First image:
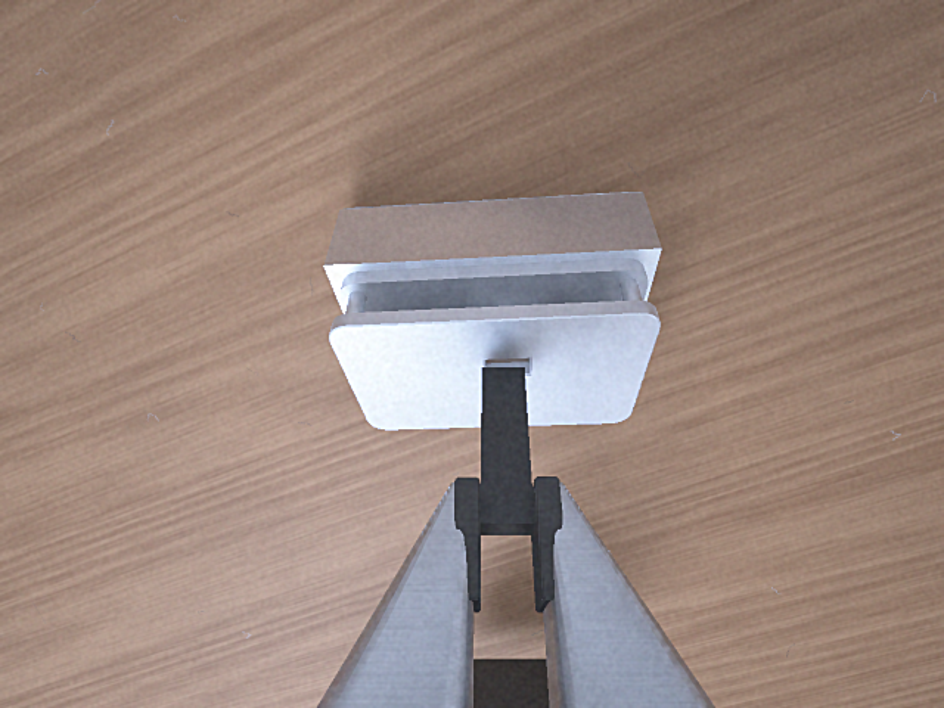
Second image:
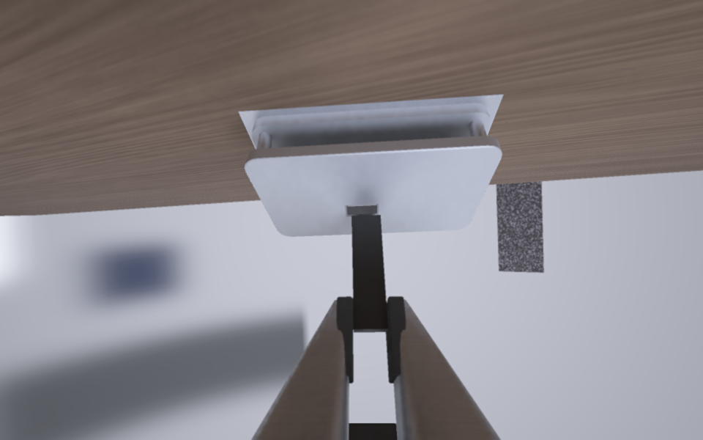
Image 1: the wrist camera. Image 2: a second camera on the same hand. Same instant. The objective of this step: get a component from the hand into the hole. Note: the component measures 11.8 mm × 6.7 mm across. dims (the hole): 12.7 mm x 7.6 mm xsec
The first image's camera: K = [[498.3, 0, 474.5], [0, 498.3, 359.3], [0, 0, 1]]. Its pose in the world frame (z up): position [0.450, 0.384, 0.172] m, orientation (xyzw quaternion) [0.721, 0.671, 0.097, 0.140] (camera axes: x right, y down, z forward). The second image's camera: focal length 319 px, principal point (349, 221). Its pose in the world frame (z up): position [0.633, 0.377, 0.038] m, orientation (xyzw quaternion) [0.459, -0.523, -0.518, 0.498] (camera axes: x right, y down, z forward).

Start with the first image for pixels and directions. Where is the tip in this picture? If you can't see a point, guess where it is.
(502, 374)
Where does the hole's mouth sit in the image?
(507, 368)
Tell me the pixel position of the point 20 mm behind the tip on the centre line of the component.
(504, 436)
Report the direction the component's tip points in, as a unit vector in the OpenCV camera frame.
[0.02, -0.76, 0.65]
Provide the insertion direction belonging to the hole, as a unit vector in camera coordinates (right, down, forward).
[0.01, -0.79, 0.61]
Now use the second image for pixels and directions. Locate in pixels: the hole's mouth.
(361, 210)
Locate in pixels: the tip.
(365, 219)
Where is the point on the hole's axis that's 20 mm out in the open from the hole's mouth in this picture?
(363, 254)
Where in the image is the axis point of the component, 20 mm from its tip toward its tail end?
(367, 265)
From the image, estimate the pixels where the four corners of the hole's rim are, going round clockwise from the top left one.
(346, 206), (377, 204), (377, 214), (347, 215)
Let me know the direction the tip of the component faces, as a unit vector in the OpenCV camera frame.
[-0.01, -0.88, 0.47]
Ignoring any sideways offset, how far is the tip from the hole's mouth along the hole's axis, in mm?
3.4 mm
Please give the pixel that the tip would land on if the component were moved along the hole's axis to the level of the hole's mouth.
(365, 212)
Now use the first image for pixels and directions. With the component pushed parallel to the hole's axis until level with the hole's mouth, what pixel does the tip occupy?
(502, 365)
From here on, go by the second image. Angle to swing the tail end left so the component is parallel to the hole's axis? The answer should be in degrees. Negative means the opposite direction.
0
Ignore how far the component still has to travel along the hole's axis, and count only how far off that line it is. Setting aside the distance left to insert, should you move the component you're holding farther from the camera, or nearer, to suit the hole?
Nearer
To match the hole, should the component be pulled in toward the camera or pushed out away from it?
Pulled in
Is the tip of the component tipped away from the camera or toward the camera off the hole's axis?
Toward
